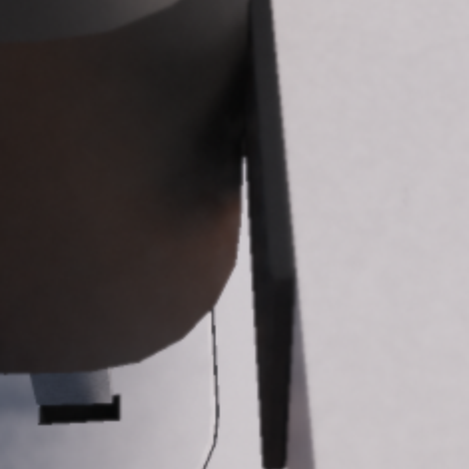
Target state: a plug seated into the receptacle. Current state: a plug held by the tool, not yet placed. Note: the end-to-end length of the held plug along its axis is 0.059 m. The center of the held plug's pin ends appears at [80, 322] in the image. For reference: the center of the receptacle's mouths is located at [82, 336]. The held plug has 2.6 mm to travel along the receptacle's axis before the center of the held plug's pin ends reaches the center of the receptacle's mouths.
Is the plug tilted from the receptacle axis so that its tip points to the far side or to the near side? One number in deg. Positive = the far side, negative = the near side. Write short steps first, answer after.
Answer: Tip at [80, 322]
30 mm back along its center line: [48, 128]
If it were straight, that would be at [51, 133]
The difference has a component of 4.7 px to the far side
At about 11.97 px/mm, that's 4.7 / 11.97 = 0.4 mm
Its tail end leans asin(0.4 / 30) = 1° that way, so its tip points to the near side
Answer: -1
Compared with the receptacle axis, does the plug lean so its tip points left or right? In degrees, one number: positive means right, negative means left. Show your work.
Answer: Tip at [80, 322]
30 mm back along its center line: [48, 128]
If it were straight, that would be at [51, 133]
The difference has a component of 2.4 px left
At about 14.31 px/mm, that's 2.4 / 14.31 = 0.2 mm
Its tail end leans asin(0.2 / 30) = 0° that way
Answer: 0
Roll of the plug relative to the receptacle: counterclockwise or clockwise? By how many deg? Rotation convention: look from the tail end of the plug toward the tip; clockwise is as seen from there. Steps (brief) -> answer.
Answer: Across its tip, its midline runs from [45, 323] to [116, 321]
Matched to the receptacle, that would run from [44, 324] to [116, 320]
So it's rolled about 2° clockwise
Answer: 2 degrees clockwise
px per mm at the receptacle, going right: 11.3
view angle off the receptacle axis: 24 degrees
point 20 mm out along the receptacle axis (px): [65, 223]
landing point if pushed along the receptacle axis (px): [82, 335]
